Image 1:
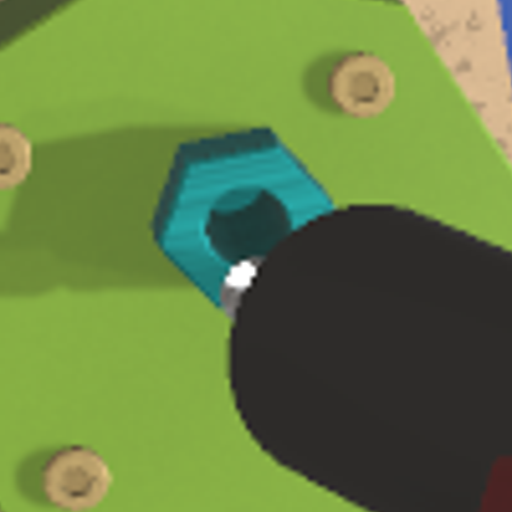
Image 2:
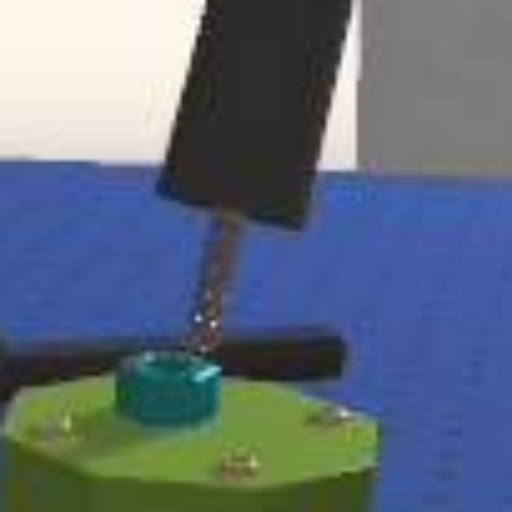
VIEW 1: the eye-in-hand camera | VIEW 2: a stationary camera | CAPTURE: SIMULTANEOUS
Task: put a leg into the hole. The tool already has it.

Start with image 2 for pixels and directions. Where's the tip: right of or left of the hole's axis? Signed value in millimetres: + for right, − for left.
+3.8

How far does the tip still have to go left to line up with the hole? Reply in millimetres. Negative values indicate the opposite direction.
+3.8
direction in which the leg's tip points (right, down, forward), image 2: [-0.22, 0.97, -0.07]
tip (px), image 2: [196, 348]
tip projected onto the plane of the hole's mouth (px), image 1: [249, 282]
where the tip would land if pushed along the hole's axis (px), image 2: [194, 370]
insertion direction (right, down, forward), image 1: [-0.32, -0.26, 0.91]
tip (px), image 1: [252, 292]
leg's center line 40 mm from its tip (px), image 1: [483, 402]

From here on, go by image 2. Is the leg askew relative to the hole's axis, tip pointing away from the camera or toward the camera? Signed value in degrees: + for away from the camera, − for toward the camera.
-16
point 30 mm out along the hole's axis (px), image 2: [183, 166]
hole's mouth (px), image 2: [169, 363]
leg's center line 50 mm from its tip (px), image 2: [276, 20]
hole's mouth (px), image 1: [247, 228]

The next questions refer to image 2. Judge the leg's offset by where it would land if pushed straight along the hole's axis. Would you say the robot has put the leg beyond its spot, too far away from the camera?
No

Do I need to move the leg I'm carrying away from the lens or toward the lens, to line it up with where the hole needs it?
I need to move it away from the lens.
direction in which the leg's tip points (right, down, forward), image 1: [-0.60, -0.20, 0.77]

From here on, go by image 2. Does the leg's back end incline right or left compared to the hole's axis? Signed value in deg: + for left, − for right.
-9

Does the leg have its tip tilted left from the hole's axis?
yes

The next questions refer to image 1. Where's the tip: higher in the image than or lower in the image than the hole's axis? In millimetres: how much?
lower, 4.6 mm

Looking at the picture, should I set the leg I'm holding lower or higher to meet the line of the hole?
higher
